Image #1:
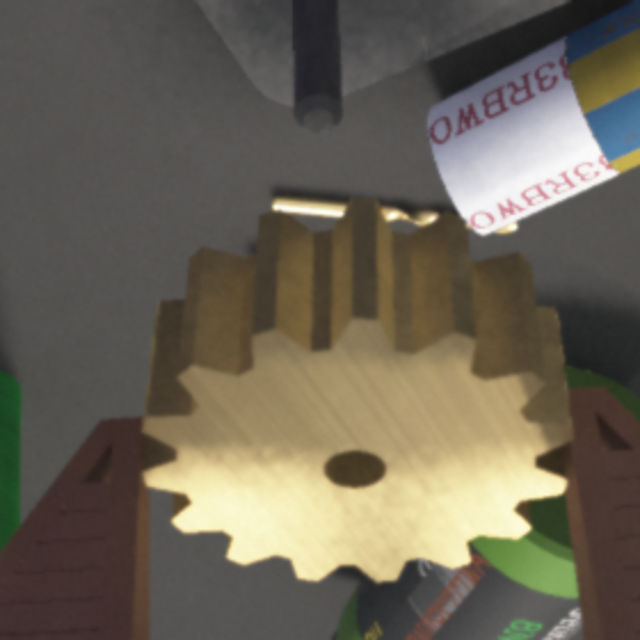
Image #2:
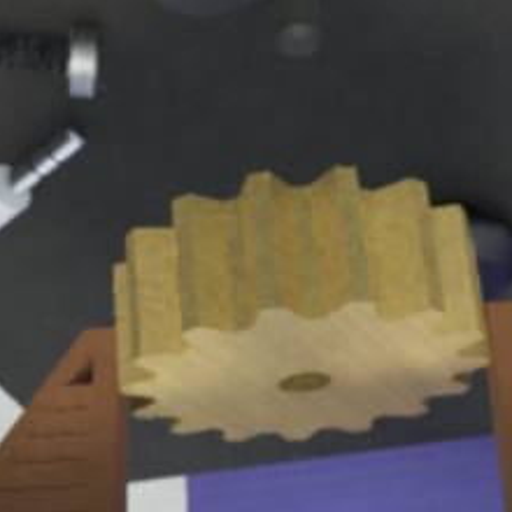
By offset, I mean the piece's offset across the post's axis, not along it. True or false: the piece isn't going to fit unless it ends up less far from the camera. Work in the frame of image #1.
True
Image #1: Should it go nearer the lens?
Yes
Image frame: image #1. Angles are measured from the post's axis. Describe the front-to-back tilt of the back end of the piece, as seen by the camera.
Leaning toward the camera
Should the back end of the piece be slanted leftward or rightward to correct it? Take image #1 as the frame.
It should be slanted rightward.
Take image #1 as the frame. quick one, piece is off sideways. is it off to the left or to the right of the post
to the right
